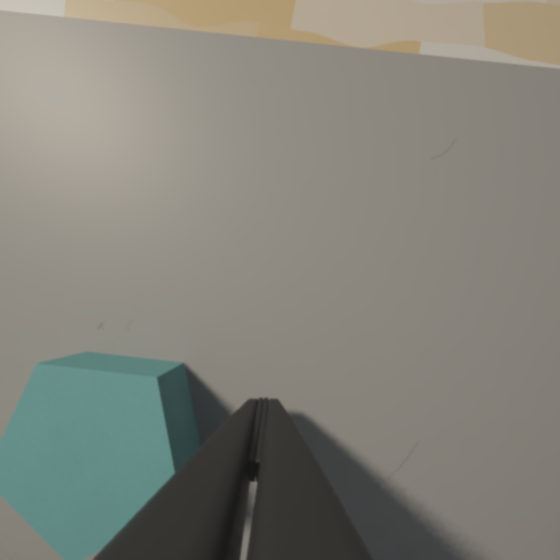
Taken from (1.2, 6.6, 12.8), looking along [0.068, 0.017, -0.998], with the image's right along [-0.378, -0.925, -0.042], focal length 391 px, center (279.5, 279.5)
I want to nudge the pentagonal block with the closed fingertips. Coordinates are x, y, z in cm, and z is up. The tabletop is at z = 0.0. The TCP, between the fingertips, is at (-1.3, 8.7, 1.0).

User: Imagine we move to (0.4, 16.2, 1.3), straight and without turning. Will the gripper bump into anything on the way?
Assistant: Yes

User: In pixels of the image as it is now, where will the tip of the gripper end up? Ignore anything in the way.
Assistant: (7, 449)

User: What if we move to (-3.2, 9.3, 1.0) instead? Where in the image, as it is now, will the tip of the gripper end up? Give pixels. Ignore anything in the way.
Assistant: (270, 475)

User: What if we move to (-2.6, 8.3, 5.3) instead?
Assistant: (292, 526)
